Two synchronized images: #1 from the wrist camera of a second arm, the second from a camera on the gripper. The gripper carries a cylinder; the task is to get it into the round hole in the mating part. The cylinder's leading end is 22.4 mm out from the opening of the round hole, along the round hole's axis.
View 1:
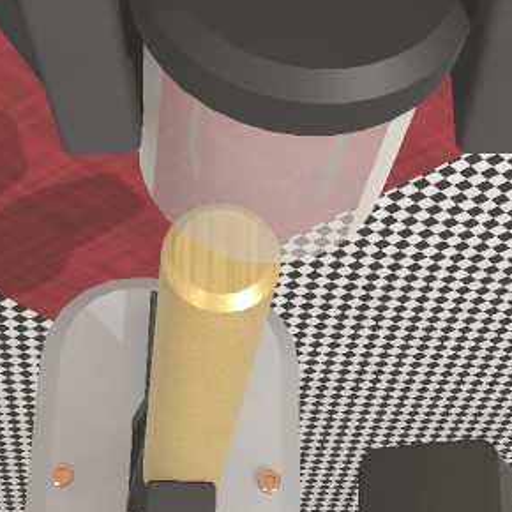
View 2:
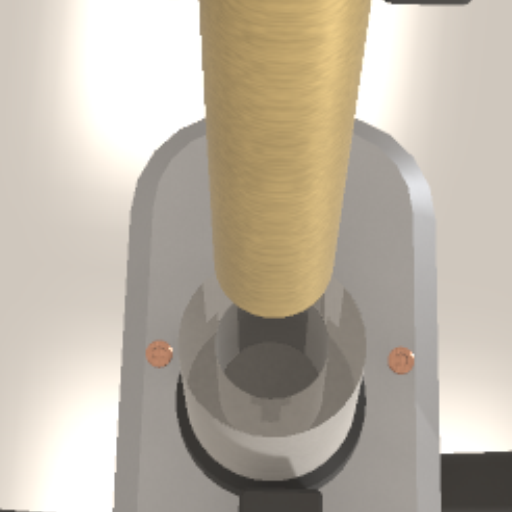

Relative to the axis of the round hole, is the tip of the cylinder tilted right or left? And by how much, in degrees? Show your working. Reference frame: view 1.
Tip at (222, 250)
50 mm back along its center line: (194, 402)
If it were straight, that would be at (192, 400)
The difference has a component of 2.6 px right
At about 6.97 px/mm, that's 2.6 / 6.97 = 0.4 mm
Its rear end leans asin(0.4 / 50) = 0° that way
Final answer: 0°
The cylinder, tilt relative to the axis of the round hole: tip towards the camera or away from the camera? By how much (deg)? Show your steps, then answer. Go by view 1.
Tip at (222, 250)
50 mm back along its center line: (194, 402)
If it were straight, that would be at (192, 400)
The difference has a component of 1.7 px towards the camera
At about 6.72 px/mm, that's 1.7 / 6.72 = 0.3 mm
Its rear end leans asin(0.3 / 50) = 0° that way
Final answer: 0°
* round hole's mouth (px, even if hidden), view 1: (263, 150)
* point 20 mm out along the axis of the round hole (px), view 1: (242, 242)
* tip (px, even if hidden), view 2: (273, 264)
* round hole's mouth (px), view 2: (272, 342)
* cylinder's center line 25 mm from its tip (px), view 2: (277, 175)
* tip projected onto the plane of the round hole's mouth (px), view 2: (272, 327)
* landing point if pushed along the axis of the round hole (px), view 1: (243, 148)
